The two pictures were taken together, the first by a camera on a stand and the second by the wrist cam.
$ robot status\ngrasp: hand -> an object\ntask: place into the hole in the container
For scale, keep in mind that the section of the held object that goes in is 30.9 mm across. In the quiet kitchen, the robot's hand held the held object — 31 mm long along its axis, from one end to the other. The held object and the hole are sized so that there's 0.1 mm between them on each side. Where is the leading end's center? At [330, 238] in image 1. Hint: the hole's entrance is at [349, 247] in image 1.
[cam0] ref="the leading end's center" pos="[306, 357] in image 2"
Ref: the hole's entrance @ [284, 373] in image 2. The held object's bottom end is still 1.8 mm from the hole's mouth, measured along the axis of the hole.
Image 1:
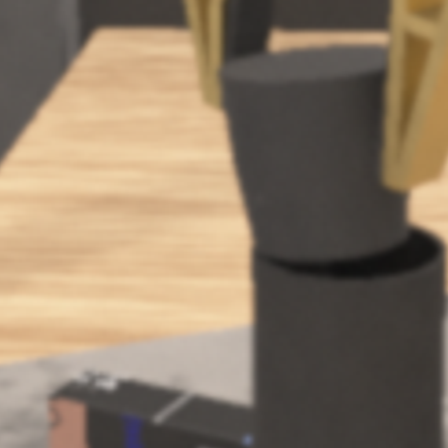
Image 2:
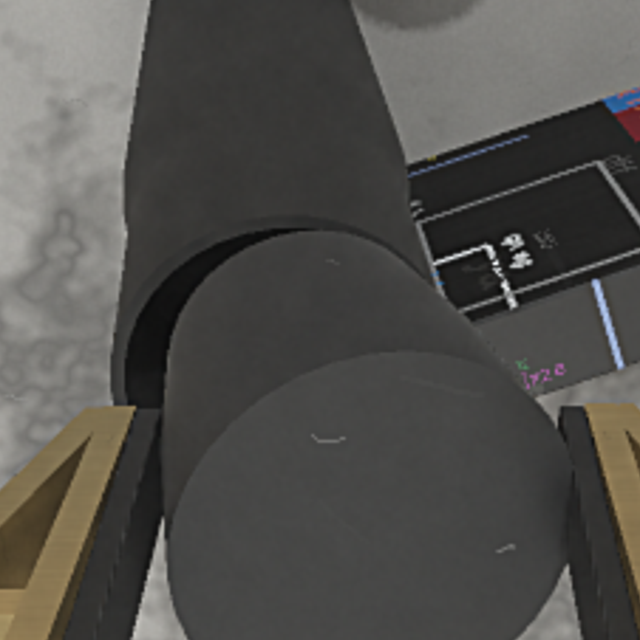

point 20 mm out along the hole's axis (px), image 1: [350, 135]
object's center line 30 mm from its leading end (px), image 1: [314, 66]
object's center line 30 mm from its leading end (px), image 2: [377, 534]
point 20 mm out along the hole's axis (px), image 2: [296, 486]
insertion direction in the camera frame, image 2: [-0.14, -0.32, 0.94]
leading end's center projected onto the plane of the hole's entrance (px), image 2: [305, 348]
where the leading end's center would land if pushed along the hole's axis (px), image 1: [330, 247]
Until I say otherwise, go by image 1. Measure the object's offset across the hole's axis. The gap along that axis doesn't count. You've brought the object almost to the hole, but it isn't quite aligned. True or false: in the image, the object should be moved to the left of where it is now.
False
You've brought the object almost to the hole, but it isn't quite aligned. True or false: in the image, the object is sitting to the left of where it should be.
True
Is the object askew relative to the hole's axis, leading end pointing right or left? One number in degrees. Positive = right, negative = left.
5
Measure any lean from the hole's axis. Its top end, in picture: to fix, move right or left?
right
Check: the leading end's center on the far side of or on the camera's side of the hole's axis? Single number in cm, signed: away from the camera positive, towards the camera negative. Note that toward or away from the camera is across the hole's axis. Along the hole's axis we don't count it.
-0.1
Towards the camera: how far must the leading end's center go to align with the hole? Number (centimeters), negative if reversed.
-0.1
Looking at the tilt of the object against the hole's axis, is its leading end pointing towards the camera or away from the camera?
towards
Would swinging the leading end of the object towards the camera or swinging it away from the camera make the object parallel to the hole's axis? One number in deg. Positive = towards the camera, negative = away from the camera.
-5
